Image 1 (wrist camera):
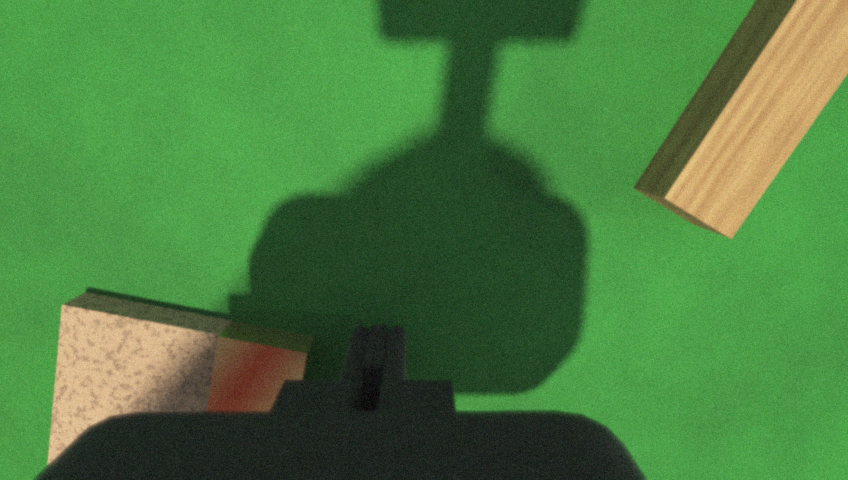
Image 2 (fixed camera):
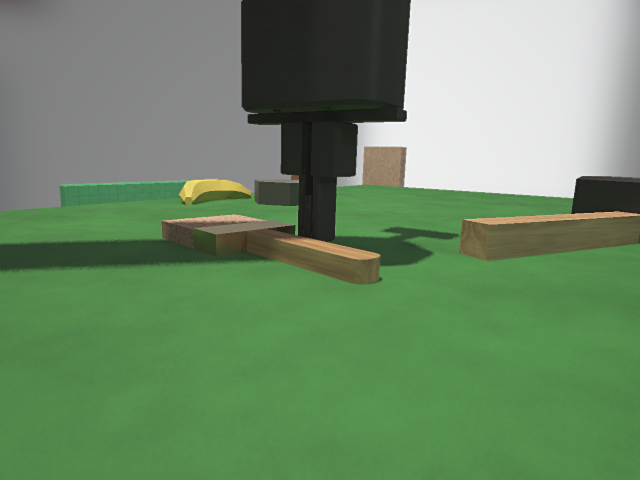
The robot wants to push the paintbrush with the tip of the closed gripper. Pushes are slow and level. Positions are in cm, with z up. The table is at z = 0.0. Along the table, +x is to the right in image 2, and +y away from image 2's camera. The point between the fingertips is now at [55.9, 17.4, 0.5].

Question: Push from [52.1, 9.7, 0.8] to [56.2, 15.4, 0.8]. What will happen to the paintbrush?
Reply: It slides, and turns counterclockwise by about 25° (seen from above).
